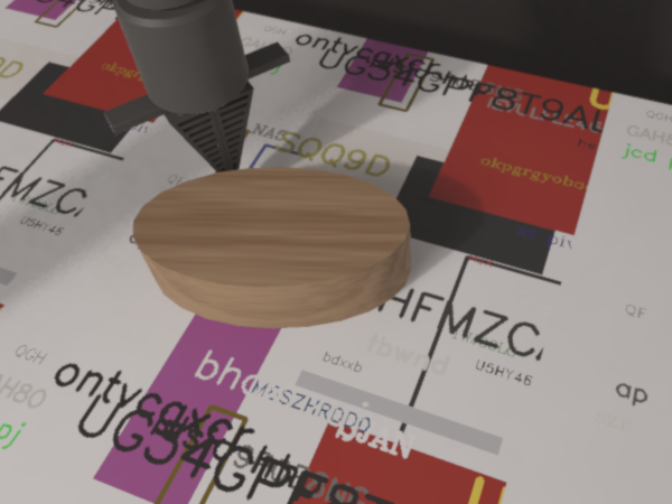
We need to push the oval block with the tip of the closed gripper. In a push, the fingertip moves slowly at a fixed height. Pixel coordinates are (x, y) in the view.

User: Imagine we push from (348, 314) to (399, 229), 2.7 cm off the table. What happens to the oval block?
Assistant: It slides, and turns counterclockwise by about 25° (seen from above).
